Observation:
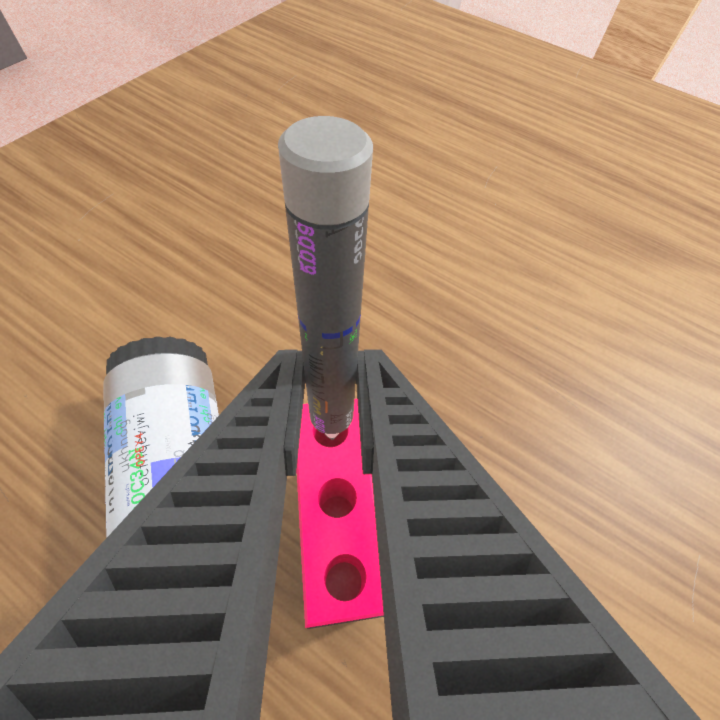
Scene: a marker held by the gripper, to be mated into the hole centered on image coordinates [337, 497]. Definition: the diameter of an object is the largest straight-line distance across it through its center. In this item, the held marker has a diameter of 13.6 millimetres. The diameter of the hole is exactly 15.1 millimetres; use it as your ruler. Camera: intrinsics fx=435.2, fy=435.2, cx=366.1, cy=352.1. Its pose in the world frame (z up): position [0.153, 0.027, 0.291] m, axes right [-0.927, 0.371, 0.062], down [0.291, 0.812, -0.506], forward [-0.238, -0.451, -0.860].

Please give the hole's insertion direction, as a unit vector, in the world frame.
[0.00, 0.00, -1.00]

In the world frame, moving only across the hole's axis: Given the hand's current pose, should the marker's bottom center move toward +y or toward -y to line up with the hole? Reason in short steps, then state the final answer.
Move to the right ≈ 2.4 mm, along [-0.93, 0.37, 0.00]
Move toward the bottom of the picture ≈ 13.9 mm, along [0.37, 0.93, 0.00]
y: 2.4 × 0.37 + 13.9 × 0.93 = 13.8 mm
So: +y

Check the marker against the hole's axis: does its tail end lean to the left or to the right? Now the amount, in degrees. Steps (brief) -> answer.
Bottom at x=332, y=437
50 mm back along its center line: x=330, y=359
If it were straight, that would be at x=330, y=369
The difference has a component of 0.9 px to the left
At about 4.01 px/mm, that's 0.9 / 4.01 = 0.2 mm
Its tail end leans asin(0.2 / 50) = 0° that way
So: 0°

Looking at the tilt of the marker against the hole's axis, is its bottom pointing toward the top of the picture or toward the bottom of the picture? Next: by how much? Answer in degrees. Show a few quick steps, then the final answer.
Bottom at x=332, y=437
50 mm back along its center line: x=330, y=359
If it were straight, that would be at x=330, y=369
The difference has a component of 10.8 px toward the top of the picture
At about 3.5 px/mm, that's 10.8 / 3.5 = 3.1 mm
Its tail end leans asin(3.1 / 50) = 4° that way, so its bottom points toward the bottom of the picture
So: down, 4°

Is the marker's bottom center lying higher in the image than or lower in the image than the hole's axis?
higher

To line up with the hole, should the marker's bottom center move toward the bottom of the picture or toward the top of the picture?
down

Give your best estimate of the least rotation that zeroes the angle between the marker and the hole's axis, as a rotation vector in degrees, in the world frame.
[-3, 1, 0]
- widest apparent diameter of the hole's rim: 40 px
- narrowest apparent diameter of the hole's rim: 38 px
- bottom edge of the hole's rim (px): x=336, y=517
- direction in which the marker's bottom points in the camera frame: [-0.06, 0.56, 0.83]
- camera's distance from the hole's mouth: 17.9 cm
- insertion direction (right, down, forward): [-0.06, 0.51, 0.86]
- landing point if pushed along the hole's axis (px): x=332, y=462
